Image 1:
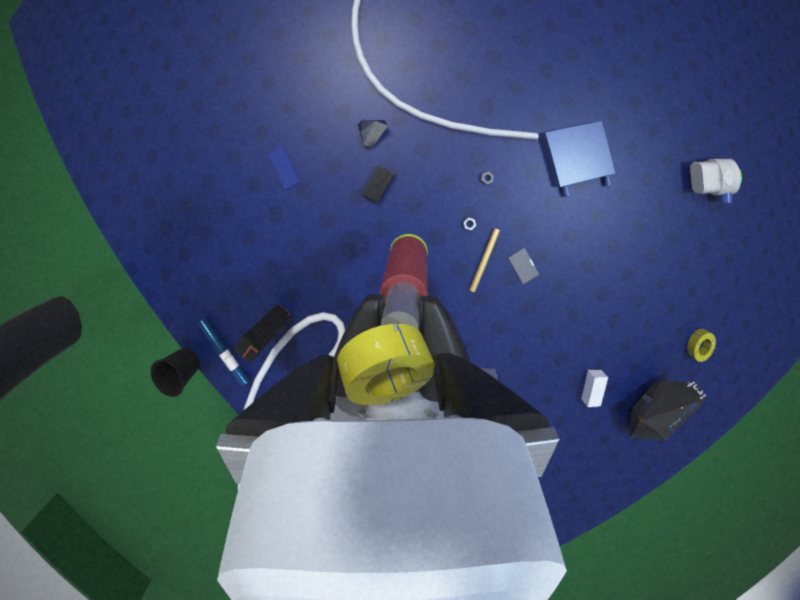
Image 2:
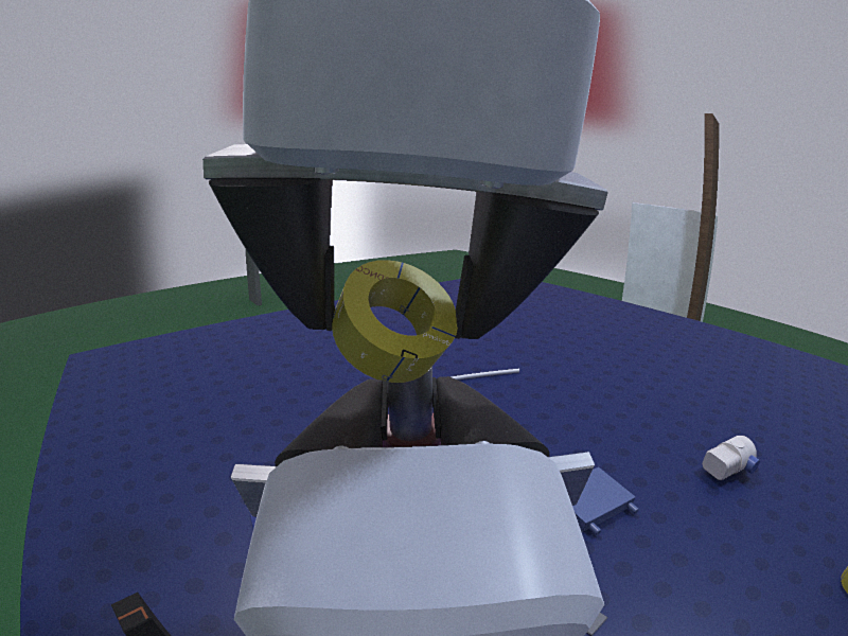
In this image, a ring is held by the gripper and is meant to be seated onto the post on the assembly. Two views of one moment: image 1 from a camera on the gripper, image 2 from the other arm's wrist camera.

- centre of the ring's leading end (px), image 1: (380, 351)
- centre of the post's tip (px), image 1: (399, 328)
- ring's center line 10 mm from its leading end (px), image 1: (388, 372)
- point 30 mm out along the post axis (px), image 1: (394, 371)
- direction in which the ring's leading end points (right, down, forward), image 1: [-0.33, -0.73, 0.60]
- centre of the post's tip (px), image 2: (408, 362)
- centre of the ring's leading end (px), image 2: (386, 332)
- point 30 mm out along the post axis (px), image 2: (406, 281)
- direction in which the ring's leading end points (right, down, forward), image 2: [-0.40, 0.58, 0.71]
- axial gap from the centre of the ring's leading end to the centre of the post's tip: 13.8 mm
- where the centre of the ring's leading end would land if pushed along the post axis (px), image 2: (388, 368)
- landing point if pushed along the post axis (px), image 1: (383, 333)

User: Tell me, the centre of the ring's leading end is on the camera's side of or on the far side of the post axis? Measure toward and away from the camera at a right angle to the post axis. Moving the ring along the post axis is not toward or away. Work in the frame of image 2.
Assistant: camera's side

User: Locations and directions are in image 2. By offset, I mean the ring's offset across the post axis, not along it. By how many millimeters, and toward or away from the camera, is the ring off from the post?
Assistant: 2.7 mm toward the camera.

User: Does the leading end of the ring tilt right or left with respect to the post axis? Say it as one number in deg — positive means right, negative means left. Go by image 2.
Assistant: -22

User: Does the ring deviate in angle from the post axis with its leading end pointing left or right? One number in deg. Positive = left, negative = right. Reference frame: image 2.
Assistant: 22

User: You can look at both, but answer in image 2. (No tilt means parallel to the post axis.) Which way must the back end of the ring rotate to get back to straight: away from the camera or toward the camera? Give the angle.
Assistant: Away from the camera, 24°

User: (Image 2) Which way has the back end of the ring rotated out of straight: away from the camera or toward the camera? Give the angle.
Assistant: Toward the camera, 24°

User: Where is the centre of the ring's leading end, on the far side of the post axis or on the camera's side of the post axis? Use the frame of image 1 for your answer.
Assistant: far side

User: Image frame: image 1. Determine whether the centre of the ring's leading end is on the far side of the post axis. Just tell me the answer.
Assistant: yes
